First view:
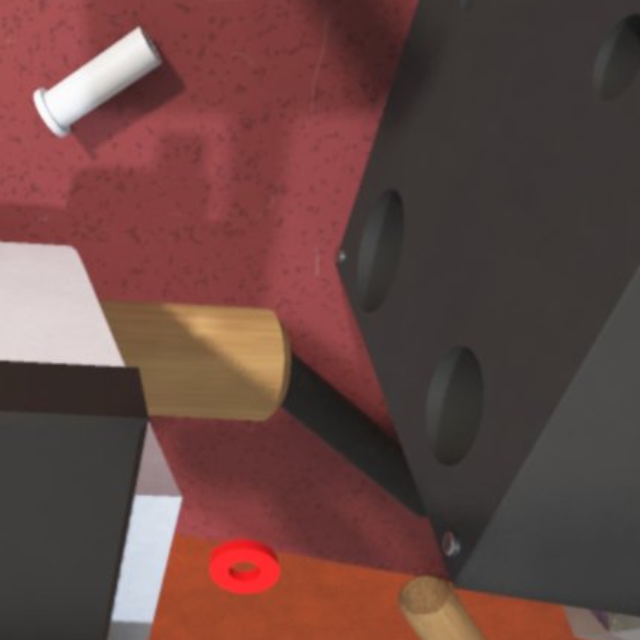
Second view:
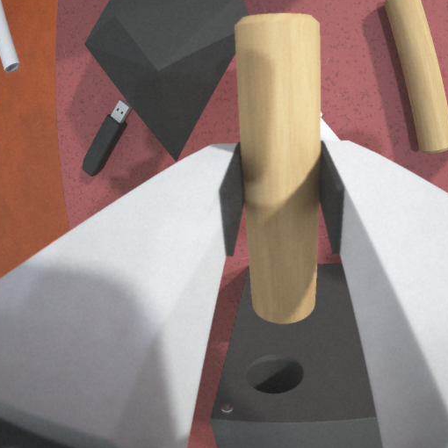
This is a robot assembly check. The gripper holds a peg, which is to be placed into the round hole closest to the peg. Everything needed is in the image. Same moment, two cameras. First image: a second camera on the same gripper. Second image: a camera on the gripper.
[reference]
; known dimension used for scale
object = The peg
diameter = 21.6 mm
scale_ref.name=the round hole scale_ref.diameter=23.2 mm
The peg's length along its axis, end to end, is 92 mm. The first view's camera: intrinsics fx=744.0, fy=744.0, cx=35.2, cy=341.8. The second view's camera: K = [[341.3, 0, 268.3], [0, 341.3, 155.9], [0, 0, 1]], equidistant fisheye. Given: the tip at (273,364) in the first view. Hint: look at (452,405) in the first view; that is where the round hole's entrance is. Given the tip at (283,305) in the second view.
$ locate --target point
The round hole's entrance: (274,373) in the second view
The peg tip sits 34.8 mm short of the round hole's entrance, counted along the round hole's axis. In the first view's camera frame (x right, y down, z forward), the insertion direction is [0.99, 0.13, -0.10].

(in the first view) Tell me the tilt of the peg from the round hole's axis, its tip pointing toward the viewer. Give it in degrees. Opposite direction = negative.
-8
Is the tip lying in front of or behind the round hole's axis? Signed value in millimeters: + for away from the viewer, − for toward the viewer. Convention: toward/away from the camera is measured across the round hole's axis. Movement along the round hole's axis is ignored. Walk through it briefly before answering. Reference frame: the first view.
The first view: tip at (273,364), round hole at (452,405)
The second view: tip at (283,305), round hole at (274,373)
Let g be the gap along the axis, d the offset away from the first view's camera, and s the offset downward in the first view
s ≈ -3.3 mm
In the first view it looks 30.7 mm out along the axis: 0.91 g + 0.4 d = 30.7
In the second view it looks 4.2 mm across the axis (right is positive): -0.51 d - 0.86 s = 4.2
Solving: g = 34.9 mm, d = -2.7 mm
Answer: -2.7
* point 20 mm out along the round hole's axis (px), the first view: (345,391)
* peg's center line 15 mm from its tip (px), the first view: (196,360)
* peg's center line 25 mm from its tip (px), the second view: (282,247)
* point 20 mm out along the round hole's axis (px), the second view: (273,336)
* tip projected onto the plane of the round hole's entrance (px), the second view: (285,373)
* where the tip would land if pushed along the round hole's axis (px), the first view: (461,389)
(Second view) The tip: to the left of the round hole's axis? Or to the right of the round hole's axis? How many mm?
4.2 mm right
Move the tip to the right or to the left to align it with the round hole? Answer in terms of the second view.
left
